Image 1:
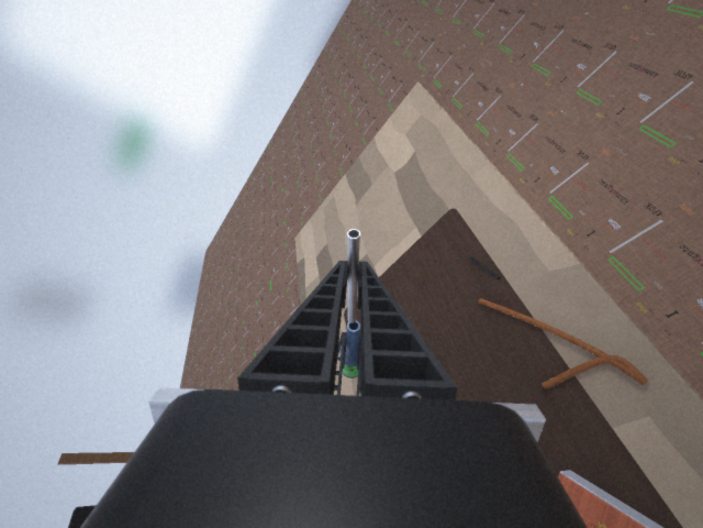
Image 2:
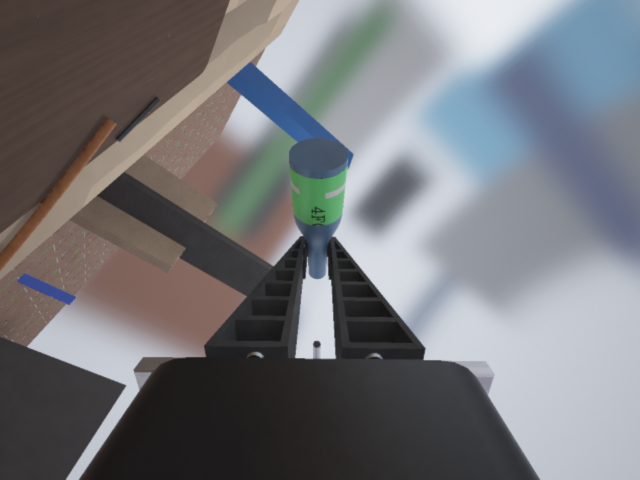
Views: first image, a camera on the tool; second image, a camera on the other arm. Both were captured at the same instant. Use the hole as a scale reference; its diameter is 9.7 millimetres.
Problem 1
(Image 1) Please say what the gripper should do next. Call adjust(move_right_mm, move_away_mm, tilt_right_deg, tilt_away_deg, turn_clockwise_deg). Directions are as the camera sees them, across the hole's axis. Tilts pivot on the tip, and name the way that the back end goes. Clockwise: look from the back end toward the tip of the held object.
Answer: adjust(1.7, 29.7, 0, 2, 0)
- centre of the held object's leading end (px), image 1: (351, 319)
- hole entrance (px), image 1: (353, 325)
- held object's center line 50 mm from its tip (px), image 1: (352, 280)
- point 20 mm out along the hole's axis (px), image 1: (354, 314)
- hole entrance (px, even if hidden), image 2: (317, 272)
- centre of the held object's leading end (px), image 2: (316, 344)
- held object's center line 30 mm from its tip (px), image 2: (316, 357)
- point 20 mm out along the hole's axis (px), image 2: (317, 286)
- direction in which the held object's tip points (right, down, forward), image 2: [0.01, -0.68, -0.73]
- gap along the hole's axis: 6.29 cm
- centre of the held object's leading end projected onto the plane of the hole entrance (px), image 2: (317, 308)
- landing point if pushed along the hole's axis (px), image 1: (350, 354)
